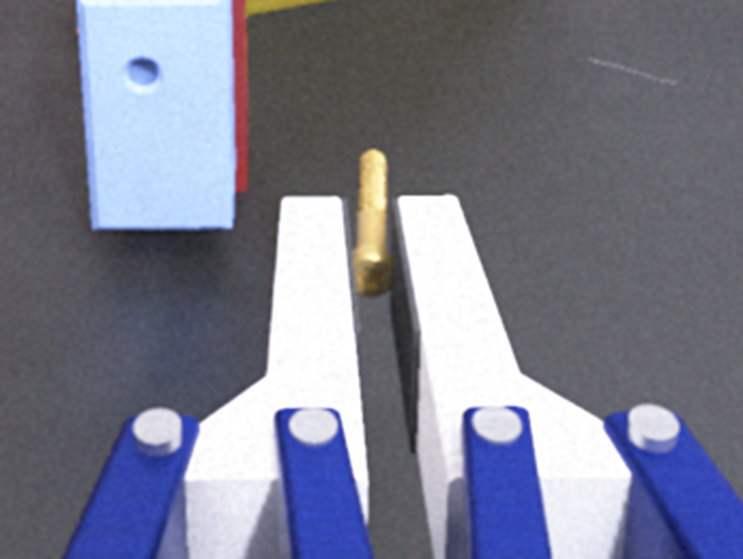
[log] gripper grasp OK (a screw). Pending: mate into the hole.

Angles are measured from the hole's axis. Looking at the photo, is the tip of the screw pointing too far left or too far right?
It's pointing too far right.
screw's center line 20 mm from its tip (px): [371, 229]
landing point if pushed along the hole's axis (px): [360, 79]
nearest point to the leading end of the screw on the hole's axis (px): [125, 157]
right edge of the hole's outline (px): [158, 75]
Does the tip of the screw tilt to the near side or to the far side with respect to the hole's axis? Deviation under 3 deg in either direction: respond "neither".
far side
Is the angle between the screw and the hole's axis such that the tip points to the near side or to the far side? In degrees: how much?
5 deg to the far side
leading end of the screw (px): [373, 162]
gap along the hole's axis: 26.7 mm
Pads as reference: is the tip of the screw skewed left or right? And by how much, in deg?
5 deg right
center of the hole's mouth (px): [142, 75]
